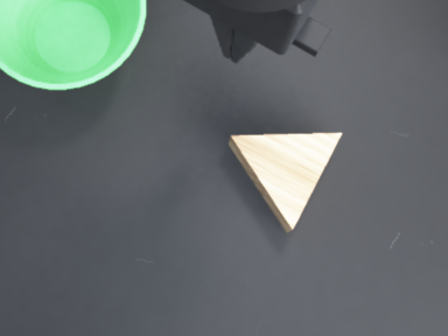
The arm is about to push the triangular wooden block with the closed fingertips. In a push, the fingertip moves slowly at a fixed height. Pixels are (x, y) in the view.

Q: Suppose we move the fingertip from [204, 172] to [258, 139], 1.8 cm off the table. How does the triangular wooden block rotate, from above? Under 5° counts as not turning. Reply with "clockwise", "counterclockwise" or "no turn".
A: clockwise
